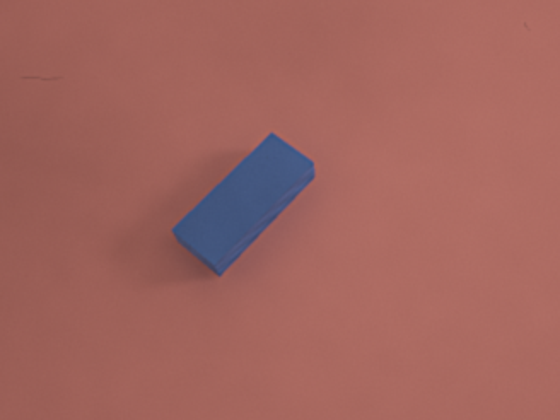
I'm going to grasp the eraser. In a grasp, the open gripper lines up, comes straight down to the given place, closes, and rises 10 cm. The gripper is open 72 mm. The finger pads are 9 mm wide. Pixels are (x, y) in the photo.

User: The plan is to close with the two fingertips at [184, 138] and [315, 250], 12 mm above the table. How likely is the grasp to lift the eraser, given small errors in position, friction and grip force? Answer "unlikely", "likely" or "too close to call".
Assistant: too close to call
